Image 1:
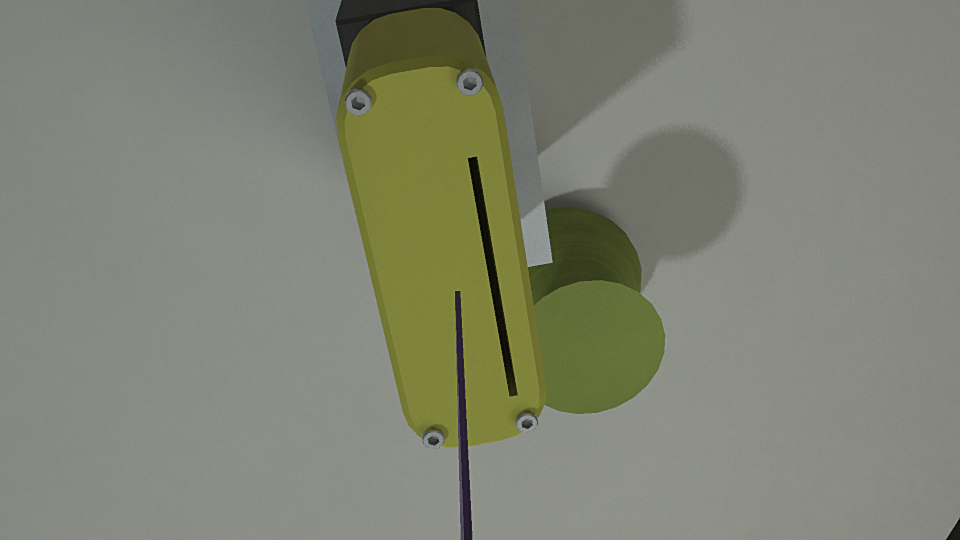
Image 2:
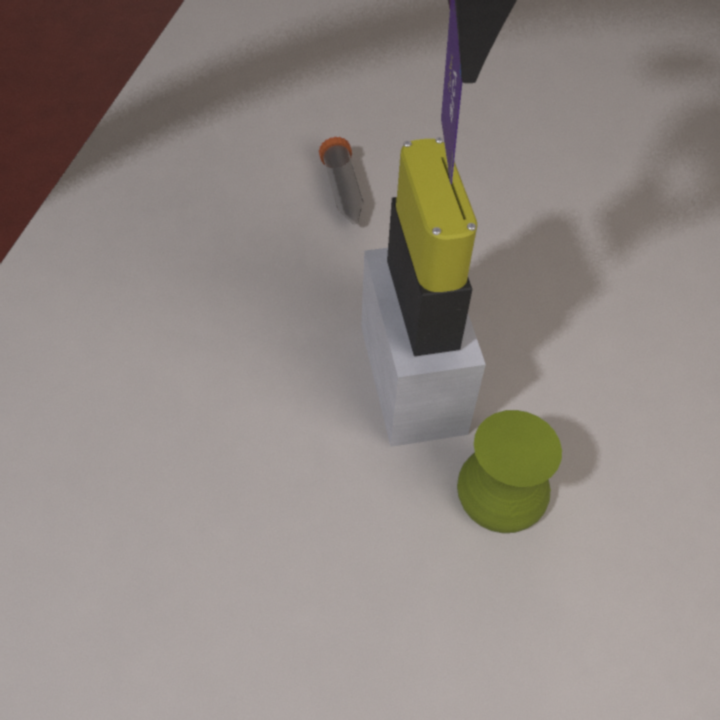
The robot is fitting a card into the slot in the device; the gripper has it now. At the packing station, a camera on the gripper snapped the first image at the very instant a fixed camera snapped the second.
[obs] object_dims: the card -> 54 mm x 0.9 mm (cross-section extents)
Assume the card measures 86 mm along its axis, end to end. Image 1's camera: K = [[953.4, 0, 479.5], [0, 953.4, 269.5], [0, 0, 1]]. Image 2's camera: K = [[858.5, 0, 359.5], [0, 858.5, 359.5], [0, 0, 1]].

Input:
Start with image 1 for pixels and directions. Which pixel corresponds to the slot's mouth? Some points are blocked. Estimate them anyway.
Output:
[494, 284]
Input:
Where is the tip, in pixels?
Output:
[460, 430]
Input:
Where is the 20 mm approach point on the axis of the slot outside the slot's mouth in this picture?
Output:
[504, 332]
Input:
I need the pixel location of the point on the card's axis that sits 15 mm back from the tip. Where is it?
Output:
[462, 486]
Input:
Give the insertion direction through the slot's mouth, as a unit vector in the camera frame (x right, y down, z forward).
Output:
[-0.08, -0.43, 0.90]
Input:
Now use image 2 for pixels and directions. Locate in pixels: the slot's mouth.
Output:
[453, 187]
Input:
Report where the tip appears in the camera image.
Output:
[446, 150]
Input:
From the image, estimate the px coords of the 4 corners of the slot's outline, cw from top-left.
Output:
[440, 157], [443, 157], [466, 218], [463, 219]
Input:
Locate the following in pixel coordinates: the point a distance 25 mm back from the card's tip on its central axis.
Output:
[449, 114]
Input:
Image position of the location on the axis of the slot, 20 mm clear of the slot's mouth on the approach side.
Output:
[457, 161]
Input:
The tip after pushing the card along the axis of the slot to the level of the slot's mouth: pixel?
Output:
[439, 198]
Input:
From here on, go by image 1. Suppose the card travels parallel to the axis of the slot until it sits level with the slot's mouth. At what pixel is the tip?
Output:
[450, 326]
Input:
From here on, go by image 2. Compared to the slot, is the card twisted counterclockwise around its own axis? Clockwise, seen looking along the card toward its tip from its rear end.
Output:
No
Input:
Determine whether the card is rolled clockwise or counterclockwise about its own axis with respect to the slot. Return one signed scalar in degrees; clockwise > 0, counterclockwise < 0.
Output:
9
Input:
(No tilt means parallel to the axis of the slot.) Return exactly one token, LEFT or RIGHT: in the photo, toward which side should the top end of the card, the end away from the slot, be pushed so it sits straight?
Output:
RIGHT
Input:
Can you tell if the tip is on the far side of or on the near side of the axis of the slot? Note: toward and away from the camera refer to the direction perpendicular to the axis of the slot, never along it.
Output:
Near side
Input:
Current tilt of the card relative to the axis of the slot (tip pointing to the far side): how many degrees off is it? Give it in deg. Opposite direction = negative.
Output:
1
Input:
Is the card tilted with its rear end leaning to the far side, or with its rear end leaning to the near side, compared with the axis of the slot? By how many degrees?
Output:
1 degree to the near side
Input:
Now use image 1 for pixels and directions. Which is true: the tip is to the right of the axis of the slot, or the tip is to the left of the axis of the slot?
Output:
Left
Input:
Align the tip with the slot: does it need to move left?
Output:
No
